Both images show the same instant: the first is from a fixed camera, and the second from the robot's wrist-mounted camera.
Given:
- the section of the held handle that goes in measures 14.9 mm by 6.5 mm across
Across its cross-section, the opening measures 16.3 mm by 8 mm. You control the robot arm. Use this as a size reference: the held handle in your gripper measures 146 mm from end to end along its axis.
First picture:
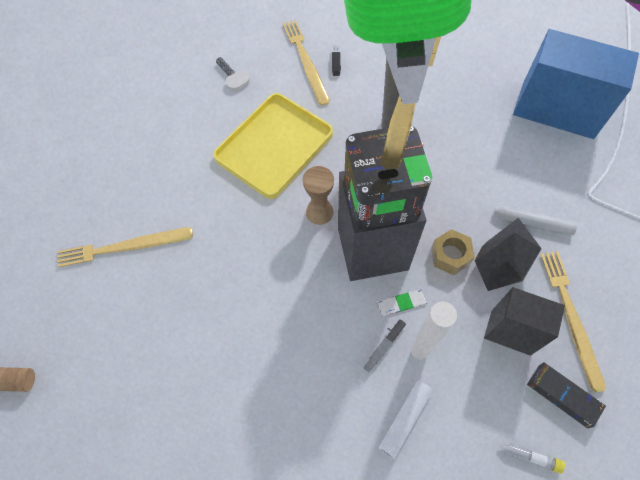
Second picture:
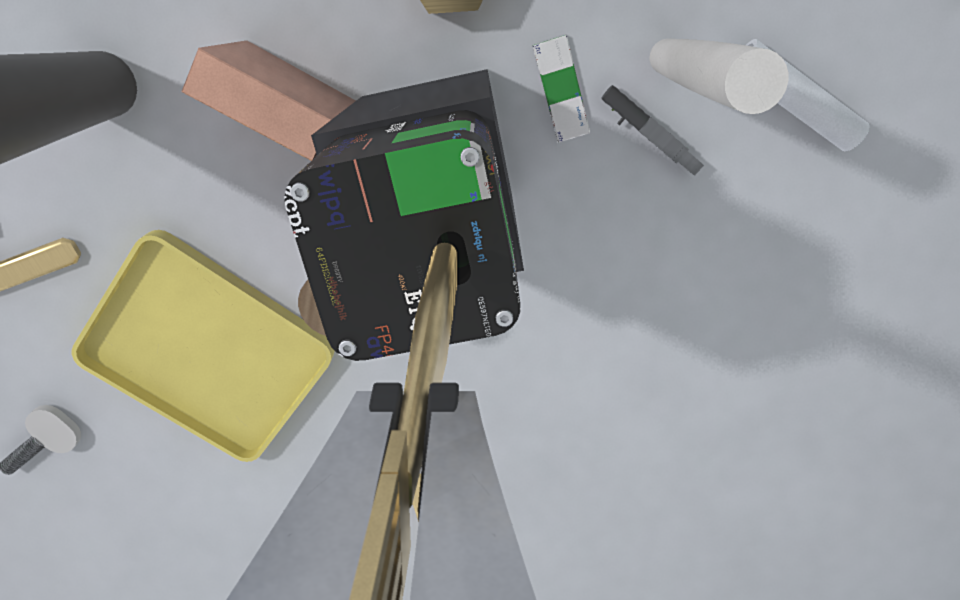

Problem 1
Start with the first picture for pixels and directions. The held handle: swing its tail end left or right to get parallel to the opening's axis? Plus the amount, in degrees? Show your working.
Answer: Leading end at (389, 166)
50 mm back along its center line: (400, 126)
If it were straight, that would be at (396, 126)
The difference has a component of 3.2 px right
At about 1.48 px/mm, that's 3.2 / 1.48 = 2.2 mm
Its tail end leans asin(2.2 / 50) = 3° that way, so its leading end points left
Answer: Left, 3°

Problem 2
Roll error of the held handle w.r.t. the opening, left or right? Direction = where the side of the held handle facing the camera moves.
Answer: Left

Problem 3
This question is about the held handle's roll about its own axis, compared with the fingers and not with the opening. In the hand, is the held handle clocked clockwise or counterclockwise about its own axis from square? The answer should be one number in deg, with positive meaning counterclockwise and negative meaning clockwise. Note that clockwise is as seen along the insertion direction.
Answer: 0

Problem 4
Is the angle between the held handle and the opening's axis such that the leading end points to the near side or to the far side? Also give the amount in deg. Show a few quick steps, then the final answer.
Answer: If it were straight, the held handle would be seen about 33° from end-on
It's seen about 34° from end-on
Its tail end leans 34 - 33 = 1° to the far side, so its leading end points to the near side
Answer: Near side, 1°

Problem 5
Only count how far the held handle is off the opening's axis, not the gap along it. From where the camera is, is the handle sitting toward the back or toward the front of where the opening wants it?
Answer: back

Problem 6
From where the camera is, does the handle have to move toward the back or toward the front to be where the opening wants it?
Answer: front
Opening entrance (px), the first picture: (388, 174)
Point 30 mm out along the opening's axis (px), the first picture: (392, 152)
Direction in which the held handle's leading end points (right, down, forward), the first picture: [-0.03, 0.43, 0.90]
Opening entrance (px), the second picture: (454, 258)
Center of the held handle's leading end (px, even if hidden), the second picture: (445, 265)
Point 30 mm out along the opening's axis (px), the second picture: (449, 297)
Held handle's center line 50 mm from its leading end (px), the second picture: (432, 332)
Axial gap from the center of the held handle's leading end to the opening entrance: 7.2 mm
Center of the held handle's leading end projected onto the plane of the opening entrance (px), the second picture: (446, 256)
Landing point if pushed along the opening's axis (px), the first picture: (388, 171)
